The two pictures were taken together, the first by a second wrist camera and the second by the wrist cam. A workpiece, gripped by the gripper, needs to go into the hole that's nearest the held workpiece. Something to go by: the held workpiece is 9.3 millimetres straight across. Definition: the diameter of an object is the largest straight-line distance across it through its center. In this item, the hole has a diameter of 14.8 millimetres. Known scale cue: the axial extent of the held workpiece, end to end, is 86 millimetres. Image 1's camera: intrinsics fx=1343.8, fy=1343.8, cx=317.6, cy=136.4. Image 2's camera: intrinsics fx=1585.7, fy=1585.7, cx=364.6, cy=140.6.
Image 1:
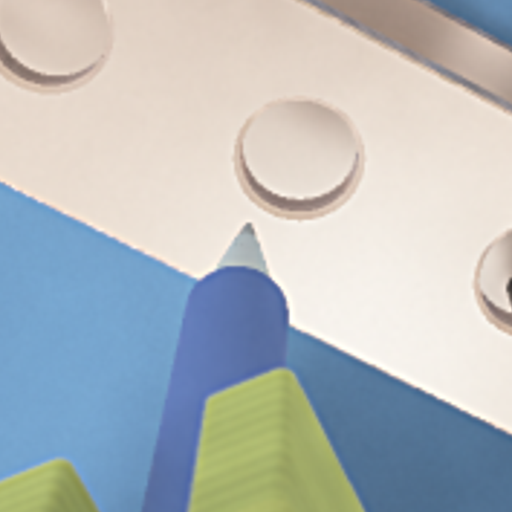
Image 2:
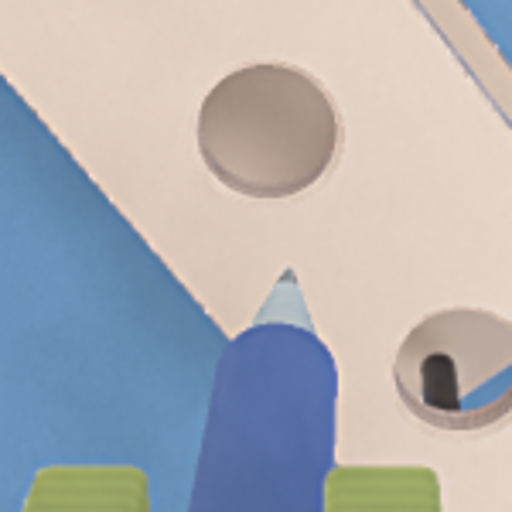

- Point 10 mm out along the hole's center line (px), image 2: (260, 165)
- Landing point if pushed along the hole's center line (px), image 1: (259, 142)
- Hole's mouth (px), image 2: (266, 135)
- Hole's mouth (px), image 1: (299, 159)

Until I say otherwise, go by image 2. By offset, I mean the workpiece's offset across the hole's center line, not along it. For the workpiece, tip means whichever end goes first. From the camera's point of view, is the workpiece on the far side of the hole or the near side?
The far side

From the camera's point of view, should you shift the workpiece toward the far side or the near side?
The near side
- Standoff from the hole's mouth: 2.79 cm
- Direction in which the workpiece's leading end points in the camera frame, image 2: [0.00, -0.31, 0.95]
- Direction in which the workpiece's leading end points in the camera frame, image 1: [0.00, -0.31, 0.95]
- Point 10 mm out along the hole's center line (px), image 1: (298, 186)
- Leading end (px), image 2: (289, 273)
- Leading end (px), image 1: (248, 226)
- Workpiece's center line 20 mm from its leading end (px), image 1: (237, 309)
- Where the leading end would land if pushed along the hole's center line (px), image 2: (301, 171)

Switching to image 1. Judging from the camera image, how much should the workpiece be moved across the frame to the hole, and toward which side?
5.1 mm toward the right

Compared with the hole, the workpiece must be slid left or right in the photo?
Right
